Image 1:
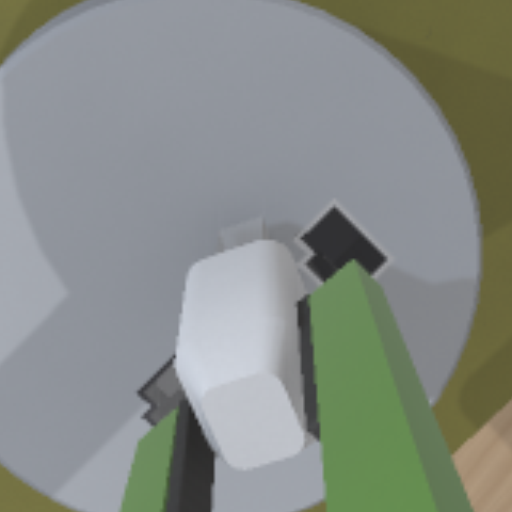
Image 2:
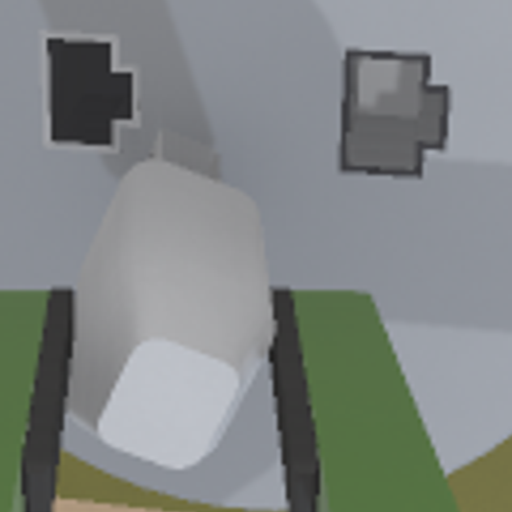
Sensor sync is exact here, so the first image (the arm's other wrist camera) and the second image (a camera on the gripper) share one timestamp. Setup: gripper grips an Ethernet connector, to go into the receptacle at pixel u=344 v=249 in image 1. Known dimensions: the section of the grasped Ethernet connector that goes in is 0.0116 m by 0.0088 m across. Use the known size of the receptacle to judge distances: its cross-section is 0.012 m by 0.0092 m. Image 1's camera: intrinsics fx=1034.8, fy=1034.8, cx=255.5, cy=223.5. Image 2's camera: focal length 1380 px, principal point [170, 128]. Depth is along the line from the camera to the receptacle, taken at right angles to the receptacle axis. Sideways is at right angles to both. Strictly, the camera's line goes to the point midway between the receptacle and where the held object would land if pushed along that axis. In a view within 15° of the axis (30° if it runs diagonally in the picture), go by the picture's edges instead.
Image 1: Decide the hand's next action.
Swing the Ethernet connector's tail end 8 degrees to the right and 8 degrees toward the top of the picture, pivoting on its tip. Roll it 24 degrees anticlockwise, as seen from its tail end. Shift the Ethernet connector 13.6 mm to the right. Then push it straight in.
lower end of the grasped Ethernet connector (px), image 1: [254, 257]
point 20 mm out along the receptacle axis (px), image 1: [378, 292]
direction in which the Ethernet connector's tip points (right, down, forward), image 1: [0.00, -0.38, 0.92]
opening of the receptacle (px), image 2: [80, 92]
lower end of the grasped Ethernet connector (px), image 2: [168, 183]
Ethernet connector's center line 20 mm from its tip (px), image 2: [168, 271]
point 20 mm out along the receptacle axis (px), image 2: [27, 166]
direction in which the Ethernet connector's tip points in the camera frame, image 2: [0.00, -0.38, 0.92]
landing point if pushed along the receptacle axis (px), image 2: [170, 178]
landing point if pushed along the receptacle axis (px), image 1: [252, 255]
